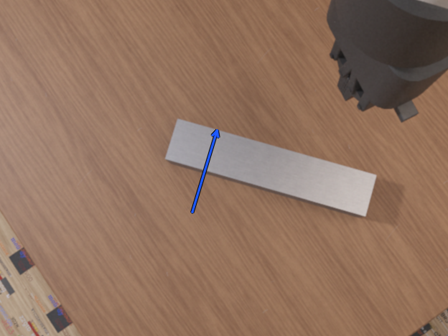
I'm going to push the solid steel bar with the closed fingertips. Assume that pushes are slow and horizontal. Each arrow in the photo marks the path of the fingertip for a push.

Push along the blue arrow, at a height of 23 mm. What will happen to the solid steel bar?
It slides, and turns clockwise by about 25° (seen from above).
